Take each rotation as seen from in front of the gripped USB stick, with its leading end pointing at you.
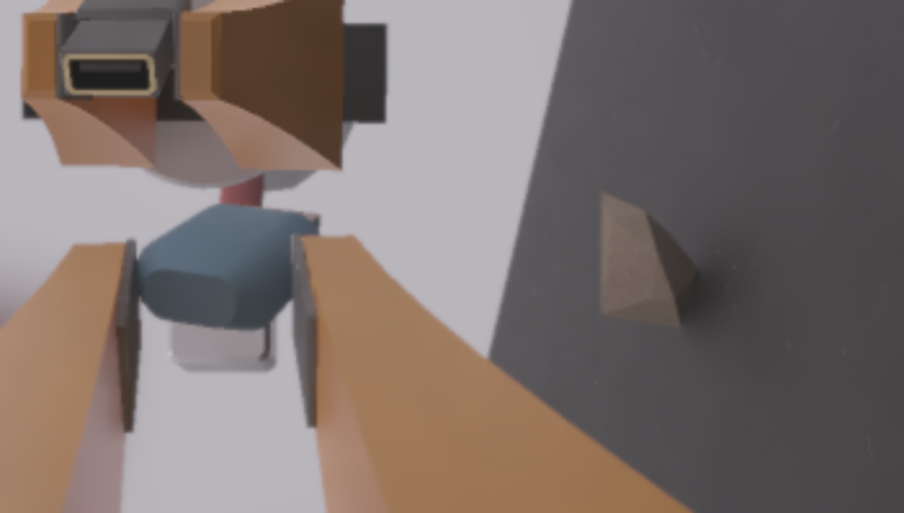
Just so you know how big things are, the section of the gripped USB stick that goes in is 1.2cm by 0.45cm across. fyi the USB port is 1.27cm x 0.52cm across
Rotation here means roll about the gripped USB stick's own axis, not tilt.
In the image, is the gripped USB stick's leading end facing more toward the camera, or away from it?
Away
